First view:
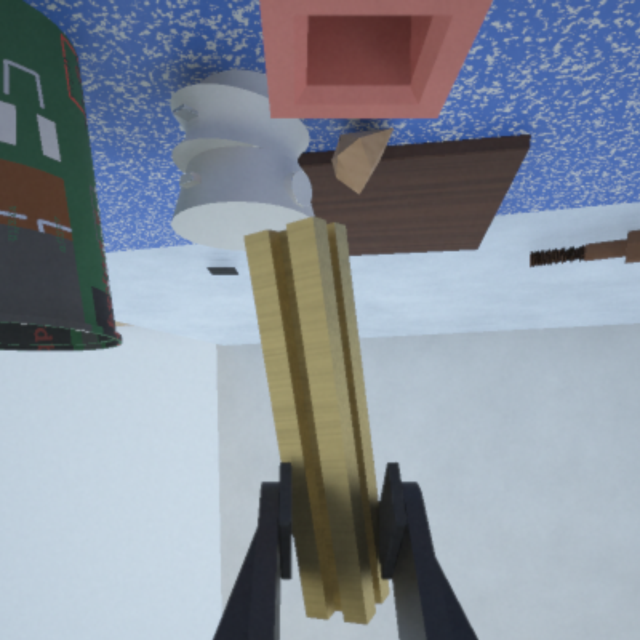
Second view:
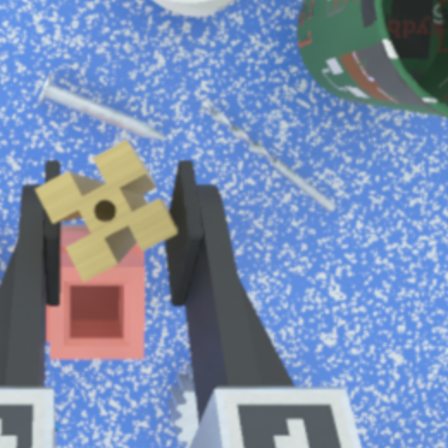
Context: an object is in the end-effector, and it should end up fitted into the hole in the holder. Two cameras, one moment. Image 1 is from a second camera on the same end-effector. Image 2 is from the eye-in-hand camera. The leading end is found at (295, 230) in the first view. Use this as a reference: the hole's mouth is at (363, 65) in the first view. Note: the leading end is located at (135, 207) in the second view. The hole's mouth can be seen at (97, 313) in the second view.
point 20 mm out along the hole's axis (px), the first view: (361, 221)
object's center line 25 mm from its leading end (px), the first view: (314, 359)
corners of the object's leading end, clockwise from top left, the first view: (243, 236), (312, 216), (345, 225), (281, 242)
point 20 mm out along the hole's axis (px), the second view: (100, 336)
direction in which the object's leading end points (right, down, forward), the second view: [0.15, 0.02, 0.99]
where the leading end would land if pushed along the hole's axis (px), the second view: (131, 202)
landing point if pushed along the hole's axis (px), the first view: (295, 169)

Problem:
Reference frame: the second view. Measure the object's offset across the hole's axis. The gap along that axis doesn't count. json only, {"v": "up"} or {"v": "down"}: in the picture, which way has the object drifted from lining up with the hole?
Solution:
{"v": "up"}

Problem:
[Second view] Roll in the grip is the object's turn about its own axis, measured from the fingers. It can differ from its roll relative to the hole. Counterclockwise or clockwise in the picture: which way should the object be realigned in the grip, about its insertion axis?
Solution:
clockwise

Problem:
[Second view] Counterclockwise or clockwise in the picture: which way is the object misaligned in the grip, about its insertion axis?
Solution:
counterclockwise

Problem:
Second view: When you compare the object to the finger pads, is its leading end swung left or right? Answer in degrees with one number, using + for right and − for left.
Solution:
+9

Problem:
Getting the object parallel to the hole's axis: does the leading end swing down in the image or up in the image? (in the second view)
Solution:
up

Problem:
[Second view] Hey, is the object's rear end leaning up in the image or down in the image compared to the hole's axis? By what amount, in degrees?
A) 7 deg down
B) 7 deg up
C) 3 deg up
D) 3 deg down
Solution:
B

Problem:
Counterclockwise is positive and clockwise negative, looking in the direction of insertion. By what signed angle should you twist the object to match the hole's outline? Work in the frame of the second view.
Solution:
-29°

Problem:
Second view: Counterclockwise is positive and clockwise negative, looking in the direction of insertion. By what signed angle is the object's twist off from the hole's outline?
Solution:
+29°

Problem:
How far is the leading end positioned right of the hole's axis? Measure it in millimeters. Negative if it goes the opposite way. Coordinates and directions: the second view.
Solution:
+9.5

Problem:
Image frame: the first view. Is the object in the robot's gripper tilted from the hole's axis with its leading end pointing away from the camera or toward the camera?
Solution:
toward

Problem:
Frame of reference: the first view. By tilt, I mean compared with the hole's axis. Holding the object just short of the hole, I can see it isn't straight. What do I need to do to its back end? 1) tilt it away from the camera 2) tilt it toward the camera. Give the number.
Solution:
2

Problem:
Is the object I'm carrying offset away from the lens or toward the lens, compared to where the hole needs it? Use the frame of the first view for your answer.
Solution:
It's offset away from the lens.
